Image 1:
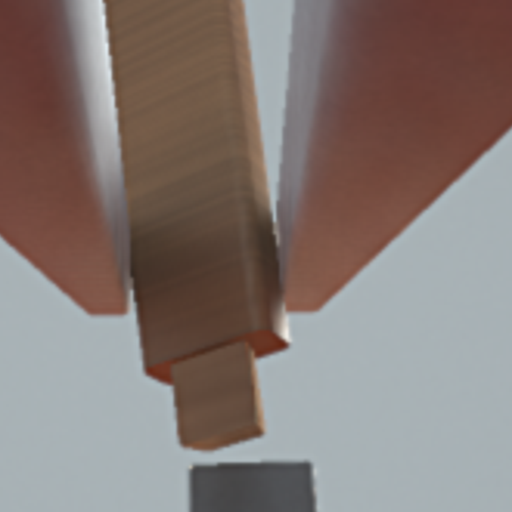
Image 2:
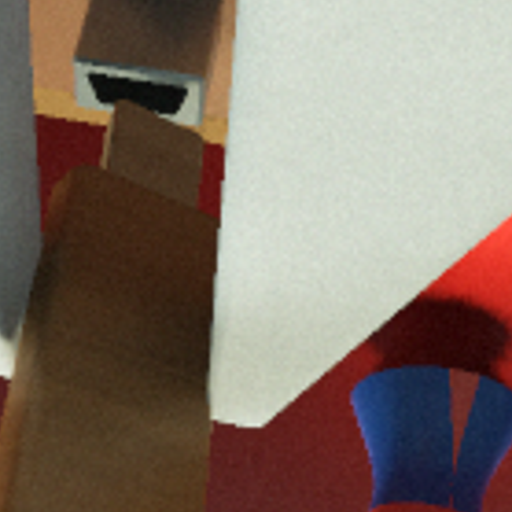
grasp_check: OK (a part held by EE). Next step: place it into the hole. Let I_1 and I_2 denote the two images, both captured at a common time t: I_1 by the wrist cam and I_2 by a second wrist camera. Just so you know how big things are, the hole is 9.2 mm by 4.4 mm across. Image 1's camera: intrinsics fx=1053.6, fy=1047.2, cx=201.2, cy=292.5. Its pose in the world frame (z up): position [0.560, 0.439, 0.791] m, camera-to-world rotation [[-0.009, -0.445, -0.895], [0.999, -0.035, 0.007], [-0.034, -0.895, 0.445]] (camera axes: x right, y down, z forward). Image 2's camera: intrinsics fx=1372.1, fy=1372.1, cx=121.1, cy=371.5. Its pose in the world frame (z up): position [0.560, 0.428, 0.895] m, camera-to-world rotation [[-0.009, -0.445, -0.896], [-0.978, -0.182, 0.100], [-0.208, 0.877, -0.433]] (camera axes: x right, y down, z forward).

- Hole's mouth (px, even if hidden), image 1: (249, 471)
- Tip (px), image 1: (226, 439)
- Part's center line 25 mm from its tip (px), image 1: (197, 221)
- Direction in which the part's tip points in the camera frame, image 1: [0.12, 0.89, -0.44]
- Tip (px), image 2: (152, 127)
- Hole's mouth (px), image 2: (137, 95)
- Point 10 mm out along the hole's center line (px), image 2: (113, 186)
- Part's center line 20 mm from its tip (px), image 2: (123, 326)
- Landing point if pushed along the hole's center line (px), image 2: (159, 98)
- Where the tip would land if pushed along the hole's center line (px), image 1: (228, 472)
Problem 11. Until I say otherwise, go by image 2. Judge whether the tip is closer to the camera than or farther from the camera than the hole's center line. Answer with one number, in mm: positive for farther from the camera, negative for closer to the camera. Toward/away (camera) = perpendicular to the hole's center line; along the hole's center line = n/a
-0.4
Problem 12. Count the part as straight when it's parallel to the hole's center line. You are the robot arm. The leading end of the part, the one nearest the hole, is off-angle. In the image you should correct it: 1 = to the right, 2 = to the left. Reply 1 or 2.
1
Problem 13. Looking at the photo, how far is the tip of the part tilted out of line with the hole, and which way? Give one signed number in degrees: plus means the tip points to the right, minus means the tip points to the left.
-5°
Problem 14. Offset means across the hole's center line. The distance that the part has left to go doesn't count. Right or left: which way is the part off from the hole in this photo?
It's off to the right.
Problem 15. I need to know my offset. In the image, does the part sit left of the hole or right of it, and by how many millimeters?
Right of it, 2.0 mm
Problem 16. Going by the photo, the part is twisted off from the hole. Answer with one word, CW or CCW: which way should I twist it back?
CCW
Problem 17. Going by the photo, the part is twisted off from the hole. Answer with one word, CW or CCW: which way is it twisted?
CW
